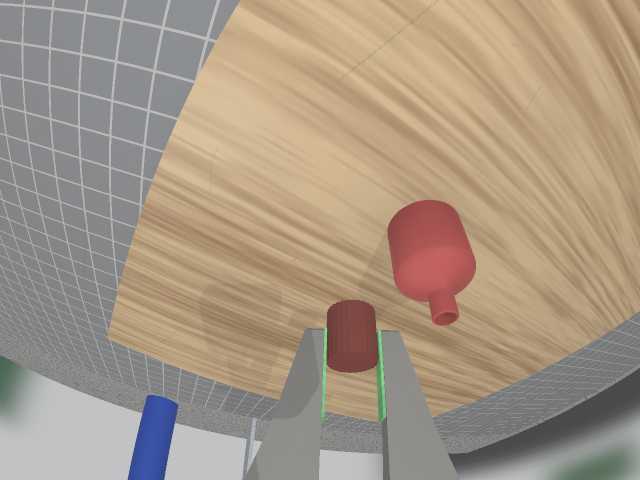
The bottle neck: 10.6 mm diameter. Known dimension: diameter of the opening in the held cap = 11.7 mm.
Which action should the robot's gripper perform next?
Move the held cap 33.3 mm to the right and 18.0 mm away from the viewer. Then slide it straight on.
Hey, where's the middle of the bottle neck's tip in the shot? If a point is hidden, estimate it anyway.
(445,318)
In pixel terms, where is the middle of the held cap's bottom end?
(351,313)
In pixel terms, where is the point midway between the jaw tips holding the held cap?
(351,334)
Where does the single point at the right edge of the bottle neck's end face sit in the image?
(459,316)
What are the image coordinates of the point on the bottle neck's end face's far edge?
(445,325)
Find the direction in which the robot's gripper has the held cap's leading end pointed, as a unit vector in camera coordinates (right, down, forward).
[0.03, -0.71, 0.71]
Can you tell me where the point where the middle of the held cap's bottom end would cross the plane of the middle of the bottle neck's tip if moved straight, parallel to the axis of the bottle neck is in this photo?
(350,305)
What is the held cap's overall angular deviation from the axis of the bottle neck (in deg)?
0.6
